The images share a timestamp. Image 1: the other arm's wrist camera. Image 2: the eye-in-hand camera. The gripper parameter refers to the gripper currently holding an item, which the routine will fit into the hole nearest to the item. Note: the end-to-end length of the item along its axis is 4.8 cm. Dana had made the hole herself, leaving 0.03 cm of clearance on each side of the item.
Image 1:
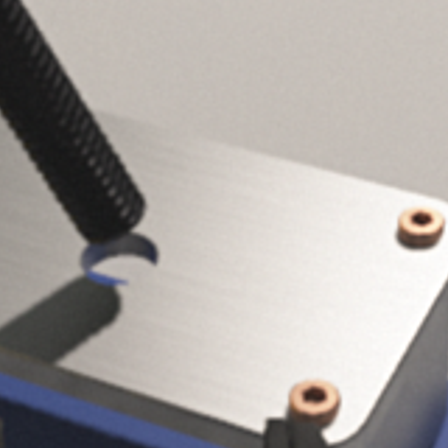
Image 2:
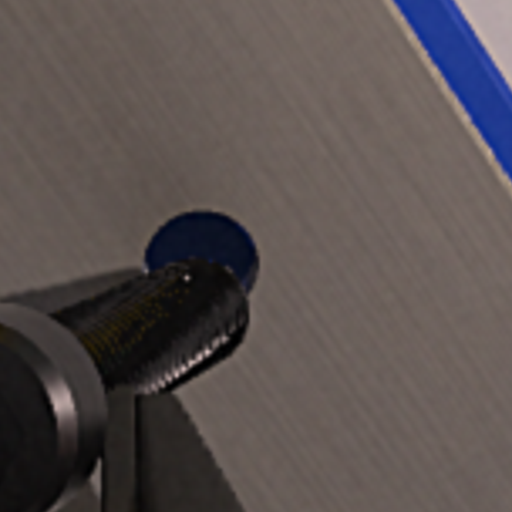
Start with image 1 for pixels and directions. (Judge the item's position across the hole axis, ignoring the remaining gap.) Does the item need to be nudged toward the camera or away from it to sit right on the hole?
Away from it

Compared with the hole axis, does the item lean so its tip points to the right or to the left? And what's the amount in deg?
right, 21°

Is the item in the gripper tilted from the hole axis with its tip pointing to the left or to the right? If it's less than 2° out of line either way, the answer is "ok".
right

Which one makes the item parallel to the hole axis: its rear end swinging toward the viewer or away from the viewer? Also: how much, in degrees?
toward, 6°

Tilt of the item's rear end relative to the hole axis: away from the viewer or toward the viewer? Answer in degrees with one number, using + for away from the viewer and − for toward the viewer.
6
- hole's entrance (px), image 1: (119, 257)
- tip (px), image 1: (114, 220)
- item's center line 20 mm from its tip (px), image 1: (19, 71)
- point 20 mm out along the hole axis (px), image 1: (99, 107)
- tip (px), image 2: (198, 310)
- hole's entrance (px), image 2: (201, 264)
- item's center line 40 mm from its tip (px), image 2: (14, 406)
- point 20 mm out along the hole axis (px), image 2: (213, 373)
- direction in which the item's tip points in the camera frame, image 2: [0.30, -0.15, 0.94]
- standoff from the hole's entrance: 6.3 mm
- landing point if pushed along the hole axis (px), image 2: (195, 278)
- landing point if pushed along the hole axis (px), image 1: (120, 264)
